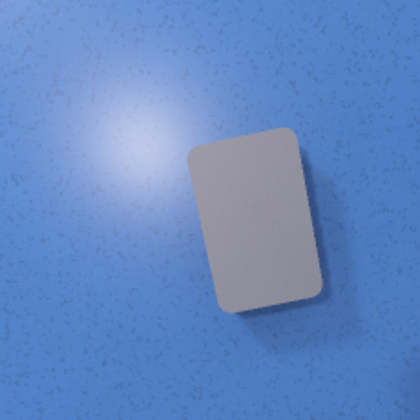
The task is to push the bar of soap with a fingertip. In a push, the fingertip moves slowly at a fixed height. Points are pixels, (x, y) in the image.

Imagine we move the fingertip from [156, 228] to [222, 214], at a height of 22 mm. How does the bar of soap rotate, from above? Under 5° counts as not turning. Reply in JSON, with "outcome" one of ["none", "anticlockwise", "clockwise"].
{"outcome": "clockwise"}
